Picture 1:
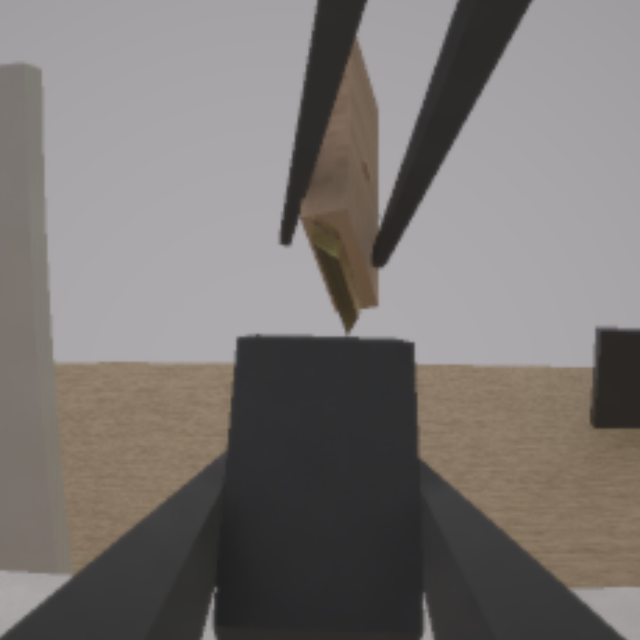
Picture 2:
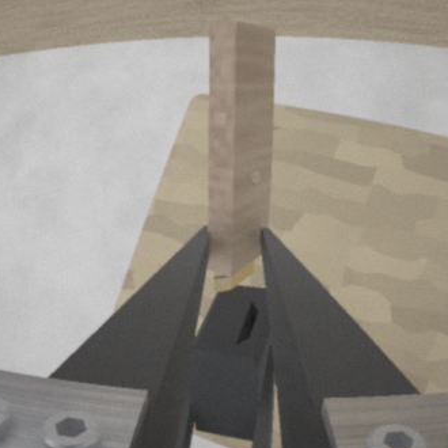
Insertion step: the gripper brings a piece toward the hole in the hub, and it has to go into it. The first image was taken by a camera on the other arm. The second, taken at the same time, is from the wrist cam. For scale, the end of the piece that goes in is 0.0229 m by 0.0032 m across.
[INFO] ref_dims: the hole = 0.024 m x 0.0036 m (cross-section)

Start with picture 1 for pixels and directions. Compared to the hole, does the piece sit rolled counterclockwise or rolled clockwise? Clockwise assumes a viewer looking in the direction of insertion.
clockwise
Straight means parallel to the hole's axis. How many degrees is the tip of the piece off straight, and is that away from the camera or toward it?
8°, toward the camera
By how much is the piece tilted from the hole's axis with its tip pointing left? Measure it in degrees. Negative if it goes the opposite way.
1
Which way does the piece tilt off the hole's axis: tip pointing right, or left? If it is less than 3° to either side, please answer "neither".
neither
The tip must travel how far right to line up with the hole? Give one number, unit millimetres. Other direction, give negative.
2.4
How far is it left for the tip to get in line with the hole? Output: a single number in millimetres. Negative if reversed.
-2.4
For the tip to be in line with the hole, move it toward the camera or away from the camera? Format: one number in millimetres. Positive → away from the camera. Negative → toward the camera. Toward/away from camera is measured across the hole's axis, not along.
3.4
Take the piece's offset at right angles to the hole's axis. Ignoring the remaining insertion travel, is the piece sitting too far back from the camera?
No.
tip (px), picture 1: [339, 290]
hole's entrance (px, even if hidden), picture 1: [354, 402]
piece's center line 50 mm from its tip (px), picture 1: [347, 131]
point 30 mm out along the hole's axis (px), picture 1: [353, 260]
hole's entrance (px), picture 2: [249, 322]
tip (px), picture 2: [238, 279]
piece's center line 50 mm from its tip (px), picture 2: [243, 120]
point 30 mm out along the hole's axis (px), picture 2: [247, 248]
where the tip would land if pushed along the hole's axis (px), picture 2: [239, 327]
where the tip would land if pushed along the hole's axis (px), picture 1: [338, 390]
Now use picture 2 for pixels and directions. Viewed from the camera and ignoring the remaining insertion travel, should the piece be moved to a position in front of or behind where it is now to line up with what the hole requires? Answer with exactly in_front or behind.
behind
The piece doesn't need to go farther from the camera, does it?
Yes, it does.
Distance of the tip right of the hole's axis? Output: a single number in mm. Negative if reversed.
-3.3
